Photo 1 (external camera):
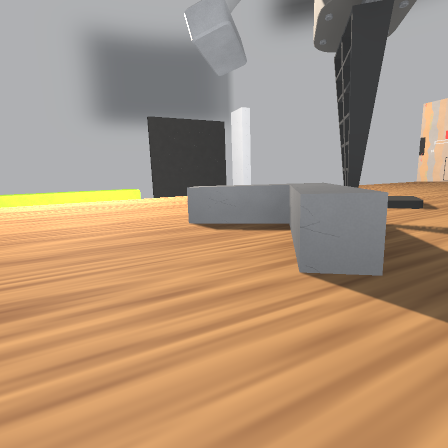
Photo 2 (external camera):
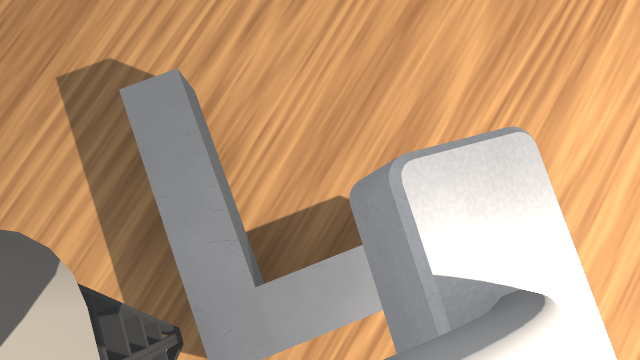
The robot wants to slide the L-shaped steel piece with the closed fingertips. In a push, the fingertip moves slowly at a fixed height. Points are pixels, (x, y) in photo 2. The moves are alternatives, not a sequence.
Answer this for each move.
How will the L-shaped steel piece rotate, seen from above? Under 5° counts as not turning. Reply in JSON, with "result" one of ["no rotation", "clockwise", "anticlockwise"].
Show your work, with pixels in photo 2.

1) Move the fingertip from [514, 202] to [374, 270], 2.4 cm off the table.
Center of mass: [258, 241]
Looking along the push, its line passes 3.6 cm left of the center of mass.
Pushing on the left turns it clockwise.
Answer: {"result": "clockwise"}

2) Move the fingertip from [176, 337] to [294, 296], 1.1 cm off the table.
Center of mass: [258, 241]
Looking along the push, its line passes 3.0 cm right of the center of mass.
Pushing on the right turns it counterclockwise.
Answer: {"result": "anticlockwise"}

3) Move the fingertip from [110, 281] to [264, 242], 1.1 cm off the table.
Center of mass: [258, 241]
Looking along the push, its line passes 0.1 cm right of the center of mass.
That leaves almost no lever to turn it.
Answer: {"result": "no rotation"}
